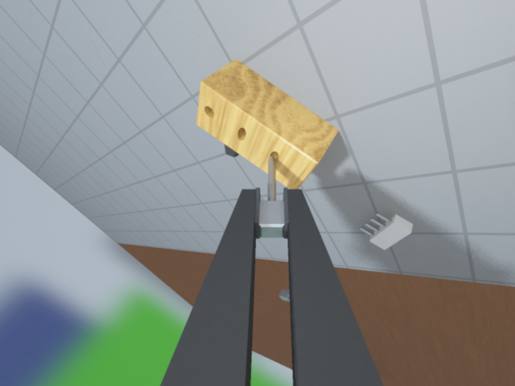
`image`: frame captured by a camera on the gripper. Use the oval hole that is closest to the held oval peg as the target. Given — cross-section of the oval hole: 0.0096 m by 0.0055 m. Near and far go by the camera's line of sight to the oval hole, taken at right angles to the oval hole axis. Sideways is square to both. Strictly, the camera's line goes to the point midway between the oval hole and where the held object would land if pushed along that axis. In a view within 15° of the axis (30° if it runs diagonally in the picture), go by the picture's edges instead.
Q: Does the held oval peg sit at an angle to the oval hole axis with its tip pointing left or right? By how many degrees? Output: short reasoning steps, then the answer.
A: Tip at (271, 160)
50 mm back along its center line: (271, 227)
If it were straight, that would be at (227, 216)
The difference has a component of 41.2 px right
At about 1.92 px/mm, that's 41.2 / 1.92 = 21.5 mm
Its rear end leans asin(21.5 / 50) = 25° that way, so its tip points left
Final answer: 25° left
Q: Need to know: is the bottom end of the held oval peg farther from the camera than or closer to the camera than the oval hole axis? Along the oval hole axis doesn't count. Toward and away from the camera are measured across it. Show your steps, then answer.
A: Tip at (271, 160), oval hole at (274, 156)
Gap along the axis ≈ 1.0 mm
Pushed straight in, it lands at (272, 160)
Its miss has a component of 3.5 px farther from the camera
Scale that way ≈ 1.11 px/mm
Offset = 3.5 / 1.11 = 3.2 mm
Final answer: Farther
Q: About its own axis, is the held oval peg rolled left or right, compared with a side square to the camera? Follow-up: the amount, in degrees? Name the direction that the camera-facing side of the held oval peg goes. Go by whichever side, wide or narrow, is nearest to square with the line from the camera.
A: 0°
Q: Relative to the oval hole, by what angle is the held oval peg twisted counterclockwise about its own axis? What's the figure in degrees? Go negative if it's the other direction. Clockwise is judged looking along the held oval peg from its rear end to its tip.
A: 21
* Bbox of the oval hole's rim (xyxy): [269, 151, 278, 162]
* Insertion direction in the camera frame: [0.46, -0.69, 0.56]
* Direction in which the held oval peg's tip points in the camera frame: [0.00, -0.81, 0.59]
